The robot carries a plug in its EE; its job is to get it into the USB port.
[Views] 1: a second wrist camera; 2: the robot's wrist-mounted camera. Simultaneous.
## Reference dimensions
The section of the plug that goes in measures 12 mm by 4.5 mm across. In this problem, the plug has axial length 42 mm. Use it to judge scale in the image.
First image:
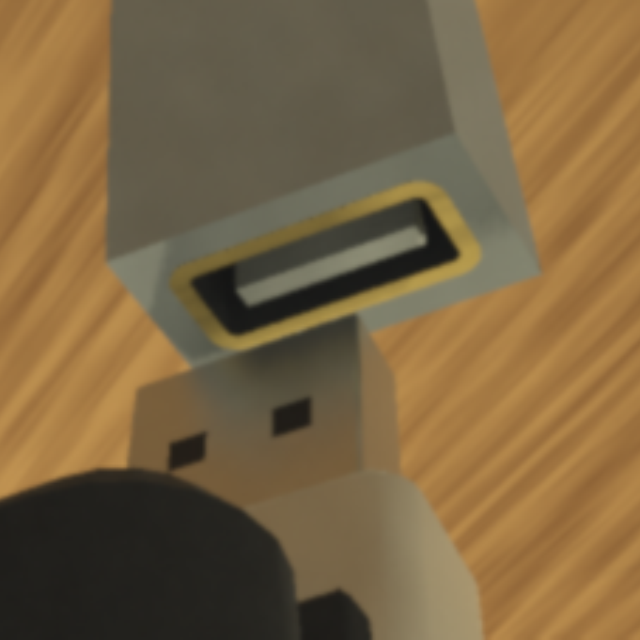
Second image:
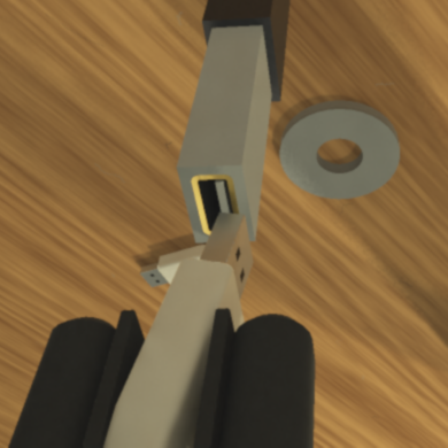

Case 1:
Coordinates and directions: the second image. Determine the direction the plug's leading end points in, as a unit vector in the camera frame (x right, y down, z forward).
[0.22, -0.61, 0.76]
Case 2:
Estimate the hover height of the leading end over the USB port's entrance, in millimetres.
2.7 mm
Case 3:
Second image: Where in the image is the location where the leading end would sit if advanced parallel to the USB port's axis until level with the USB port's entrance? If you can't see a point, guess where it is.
[238, 225]
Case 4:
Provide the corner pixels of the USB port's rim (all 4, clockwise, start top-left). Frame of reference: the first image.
[185, 279], [422, 193], [464, 257], [232, 338]
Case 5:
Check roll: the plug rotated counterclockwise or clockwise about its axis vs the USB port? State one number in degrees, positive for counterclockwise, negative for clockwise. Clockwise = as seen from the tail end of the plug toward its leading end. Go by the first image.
-0.2
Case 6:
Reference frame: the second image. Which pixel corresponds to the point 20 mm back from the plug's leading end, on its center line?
[198, 337]
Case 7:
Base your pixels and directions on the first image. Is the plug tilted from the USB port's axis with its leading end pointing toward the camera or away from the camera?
Away
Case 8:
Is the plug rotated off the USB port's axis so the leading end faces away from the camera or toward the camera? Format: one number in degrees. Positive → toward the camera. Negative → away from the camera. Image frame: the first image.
-9.9
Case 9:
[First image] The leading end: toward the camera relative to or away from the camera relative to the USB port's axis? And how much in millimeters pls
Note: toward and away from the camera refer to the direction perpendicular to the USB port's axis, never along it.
Away, 4.6 mm
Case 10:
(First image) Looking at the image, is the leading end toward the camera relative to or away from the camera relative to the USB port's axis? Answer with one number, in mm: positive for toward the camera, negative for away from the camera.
-4.6
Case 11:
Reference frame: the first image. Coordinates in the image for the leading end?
[264, 380]
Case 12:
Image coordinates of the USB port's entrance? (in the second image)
[217, 205]
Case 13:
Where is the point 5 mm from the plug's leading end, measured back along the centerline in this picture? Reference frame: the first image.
[261, 457]
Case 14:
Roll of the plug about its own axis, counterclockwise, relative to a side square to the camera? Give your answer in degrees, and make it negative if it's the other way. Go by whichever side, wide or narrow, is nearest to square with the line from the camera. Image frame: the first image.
27.9
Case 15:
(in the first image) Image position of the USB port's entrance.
[323, 268]
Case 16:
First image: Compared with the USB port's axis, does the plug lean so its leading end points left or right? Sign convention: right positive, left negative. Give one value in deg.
4.0
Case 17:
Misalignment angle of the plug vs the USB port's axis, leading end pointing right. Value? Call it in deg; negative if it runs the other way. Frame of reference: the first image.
4.0
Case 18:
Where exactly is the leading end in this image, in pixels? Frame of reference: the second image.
[237, 237]
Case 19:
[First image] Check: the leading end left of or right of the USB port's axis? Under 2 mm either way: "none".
Left
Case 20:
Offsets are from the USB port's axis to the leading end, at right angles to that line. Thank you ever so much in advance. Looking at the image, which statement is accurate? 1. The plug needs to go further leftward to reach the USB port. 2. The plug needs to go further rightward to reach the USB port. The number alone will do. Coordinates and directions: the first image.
2
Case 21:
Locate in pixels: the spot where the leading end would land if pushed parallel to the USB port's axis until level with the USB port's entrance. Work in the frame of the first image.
[260, 335]
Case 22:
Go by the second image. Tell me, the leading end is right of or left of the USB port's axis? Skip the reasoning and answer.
Right
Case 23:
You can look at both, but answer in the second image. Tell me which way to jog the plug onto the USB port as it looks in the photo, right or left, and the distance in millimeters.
Left, 4.1 millimeters
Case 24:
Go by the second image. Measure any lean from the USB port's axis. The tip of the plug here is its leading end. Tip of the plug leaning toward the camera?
Yes
